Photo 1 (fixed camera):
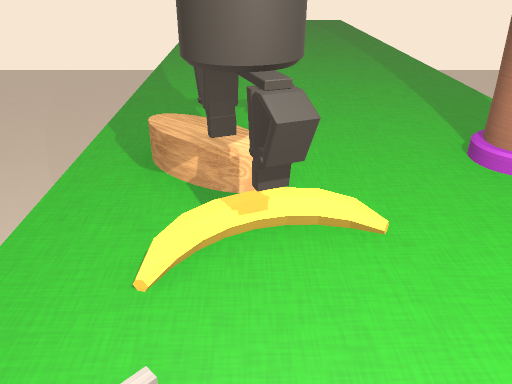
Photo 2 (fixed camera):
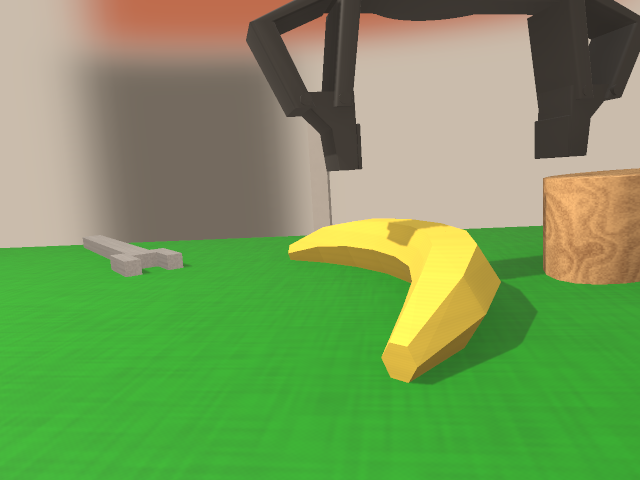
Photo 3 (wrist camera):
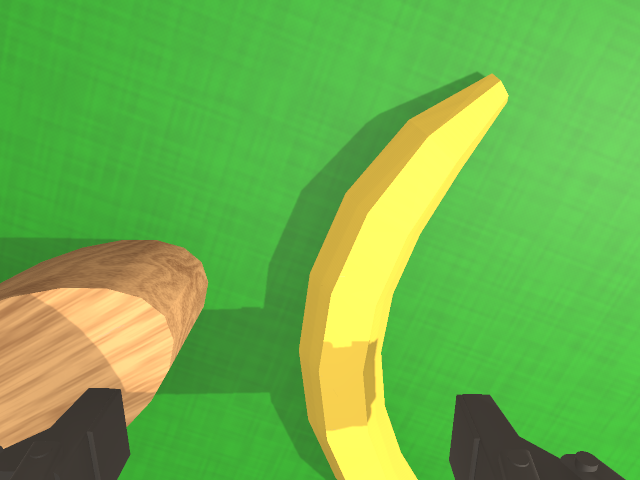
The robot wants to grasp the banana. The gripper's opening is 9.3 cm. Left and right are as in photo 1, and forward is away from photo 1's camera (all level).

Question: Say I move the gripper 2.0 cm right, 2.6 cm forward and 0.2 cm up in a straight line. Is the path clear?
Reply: Yes
